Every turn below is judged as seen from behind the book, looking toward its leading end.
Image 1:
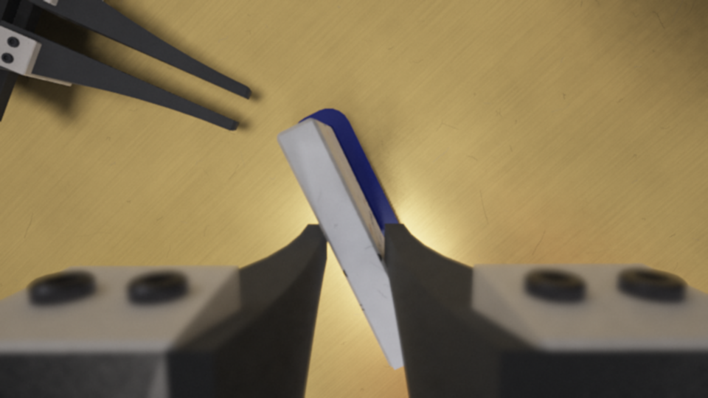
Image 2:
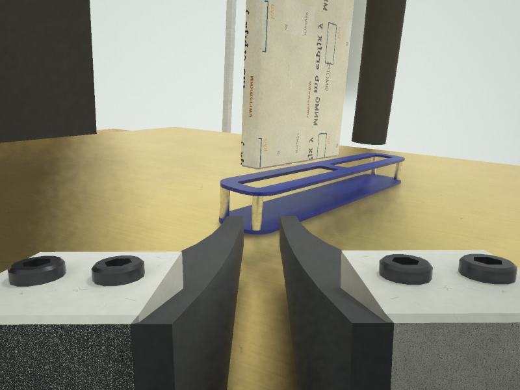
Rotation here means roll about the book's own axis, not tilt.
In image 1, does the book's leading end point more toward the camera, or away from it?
Away

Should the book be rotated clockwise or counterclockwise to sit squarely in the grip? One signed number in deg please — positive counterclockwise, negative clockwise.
-25
